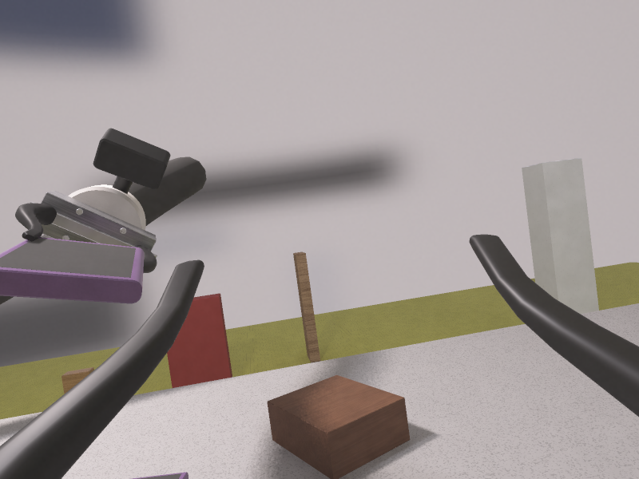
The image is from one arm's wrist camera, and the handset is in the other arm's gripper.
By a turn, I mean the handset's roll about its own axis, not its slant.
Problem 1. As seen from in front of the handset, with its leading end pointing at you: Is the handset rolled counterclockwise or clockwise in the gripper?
Counterclockwise

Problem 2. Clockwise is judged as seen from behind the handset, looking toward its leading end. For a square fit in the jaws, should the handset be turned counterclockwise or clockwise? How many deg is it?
Counterclockwise, 18 degrees

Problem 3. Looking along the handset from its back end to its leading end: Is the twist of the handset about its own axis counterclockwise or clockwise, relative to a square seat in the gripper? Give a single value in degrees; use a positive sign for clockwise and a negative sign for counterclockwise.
+18

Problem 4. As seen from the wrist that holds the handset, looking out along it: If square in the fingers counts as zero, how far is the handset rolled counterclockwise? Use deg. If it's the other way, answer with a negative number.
-18
